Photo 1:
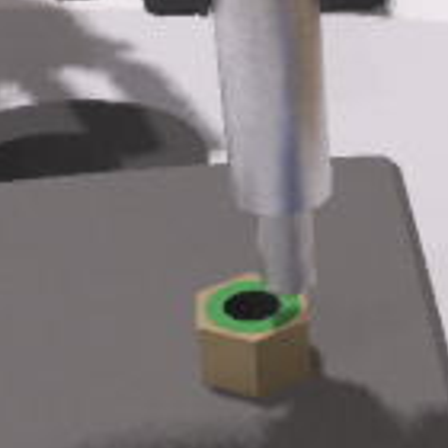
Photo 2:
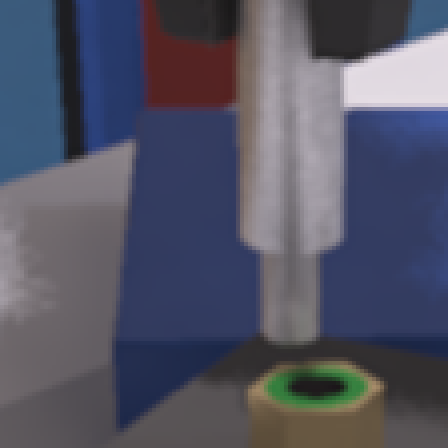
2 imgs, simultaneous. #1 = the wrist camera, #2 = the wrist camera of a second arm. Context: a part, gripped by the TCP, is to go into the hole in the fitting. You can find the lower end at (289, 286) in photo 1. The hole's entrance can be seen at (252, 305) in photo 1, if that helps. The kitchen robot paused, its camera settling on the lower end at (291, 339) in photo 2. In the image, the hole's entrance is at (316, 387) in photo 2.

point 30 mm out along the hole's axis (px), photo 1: (236, 38)
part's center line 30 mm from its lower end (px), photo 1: (266, 8)
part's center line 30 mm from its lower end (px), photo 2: (291, 40)
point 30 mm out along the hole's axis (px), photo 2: (311, 87)
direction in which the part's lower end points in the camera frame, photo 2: [-0.05, 0.86, 0.50]
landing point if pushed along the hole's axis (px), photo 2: (291, 371)
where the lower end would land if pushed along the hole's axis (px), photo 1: (290, 315)
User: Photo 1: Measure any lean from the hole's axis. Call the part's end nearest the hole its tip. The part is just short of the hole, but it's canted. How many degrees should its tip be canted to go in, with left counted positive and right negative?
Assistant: +2°
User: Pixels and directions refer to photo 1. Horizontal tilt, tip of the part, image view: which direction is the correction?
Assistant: Left
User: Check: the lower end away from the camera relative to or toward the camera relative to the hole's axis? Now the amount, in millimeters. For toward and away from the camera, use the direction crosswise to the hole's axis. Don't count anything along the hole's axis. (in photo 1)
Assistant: toward, 2 mm
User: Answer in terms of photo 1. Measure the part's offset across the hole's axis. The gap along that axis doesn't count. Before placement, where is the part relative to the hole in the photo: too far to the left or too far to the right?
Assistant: It's too far to the right.
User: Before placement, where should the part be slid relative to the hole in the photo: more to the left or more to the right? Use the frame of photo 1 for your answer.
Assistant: It should be slid more to the left.
